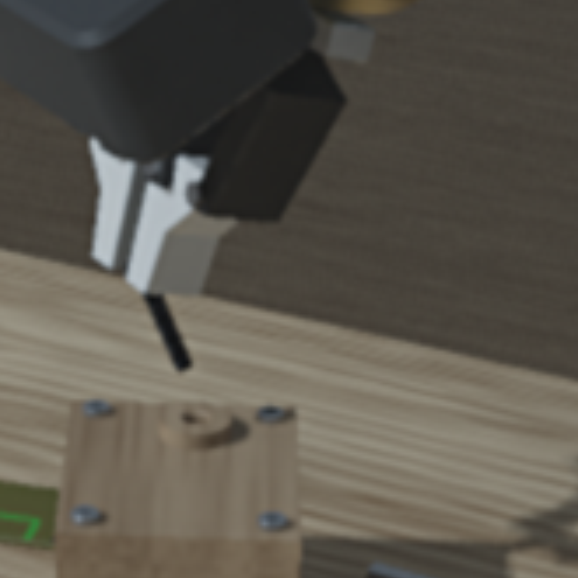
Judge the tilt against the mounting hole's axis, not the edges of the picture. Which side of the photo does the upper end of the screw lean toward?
The left.

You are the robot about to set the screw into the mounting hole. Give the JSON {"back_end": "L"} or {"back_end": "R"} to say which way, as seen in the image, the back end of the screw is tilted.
{"back_end": "L"}

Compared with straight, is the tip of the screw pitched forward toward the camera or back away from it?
The tip is pitched back away from the camera.

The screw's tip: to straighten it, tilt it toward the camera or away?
Toward, by 15°.

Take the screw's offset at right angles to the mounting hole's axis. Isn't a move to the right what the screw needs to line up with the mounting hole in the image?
Yes
